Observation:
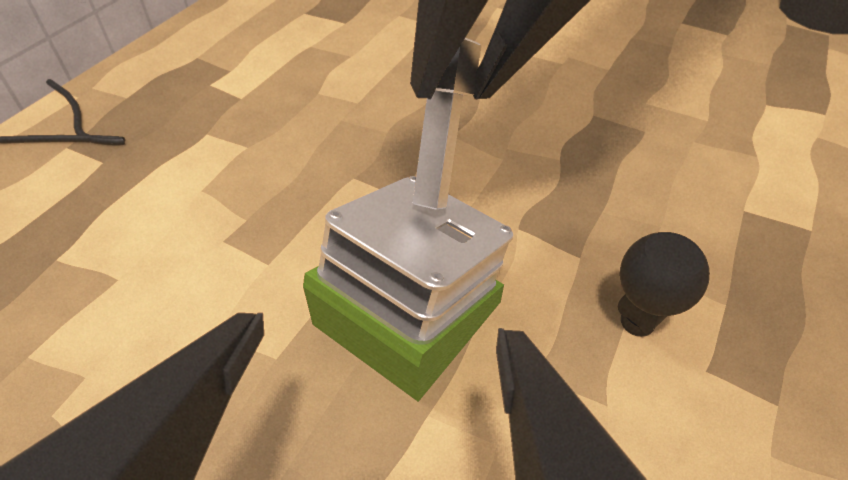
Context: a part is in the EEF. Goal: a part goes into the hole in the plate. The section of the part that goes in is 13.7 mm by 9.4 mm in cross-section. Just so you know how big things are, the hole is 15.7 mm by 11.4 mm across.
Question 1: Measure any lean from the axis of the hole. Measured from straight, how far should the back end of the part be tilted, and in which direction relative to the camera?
20°, toward the camera
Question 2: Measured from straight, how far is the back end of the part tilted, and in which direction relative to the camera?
20°, away from the camera
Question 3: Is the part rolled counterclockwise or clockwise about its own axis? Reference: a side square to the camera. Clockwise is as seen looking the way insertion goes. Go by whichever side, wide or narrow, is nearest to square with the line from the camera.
Clockwise
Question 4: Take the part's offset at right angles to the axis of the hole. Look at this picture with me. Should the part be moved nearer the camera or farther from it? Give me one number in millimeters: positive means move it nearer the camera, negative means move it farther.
+6.3 mm
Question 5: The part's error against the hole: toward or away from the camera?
Away
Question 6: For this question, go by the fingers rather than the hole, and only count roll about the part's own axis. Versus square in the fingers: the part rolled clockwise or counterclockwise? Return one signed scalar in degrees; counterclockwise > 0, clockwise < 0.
29
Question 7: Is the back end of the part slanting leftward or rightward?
It slants leftward.
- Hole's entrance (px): (455, 230)
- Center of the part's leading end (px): (429, 206)
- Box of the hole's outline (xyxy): [435, 219, 475, 242]
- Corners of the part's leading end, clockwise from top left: (413, 204), (422, 203), (444, 208), (436, 209)
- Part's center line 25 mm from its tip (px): (436, 153)
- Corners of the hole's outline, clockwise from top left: (435, 227), (448, 219), (475, 234), (462, 242)
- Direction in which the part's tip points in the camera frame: [-0.14, 0.97, 0.21]
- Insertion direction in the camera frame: [-0.22, 0.82, 0.54]
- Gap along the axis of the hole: 5.3 mm
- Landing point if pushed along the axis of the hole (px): (426, 215)
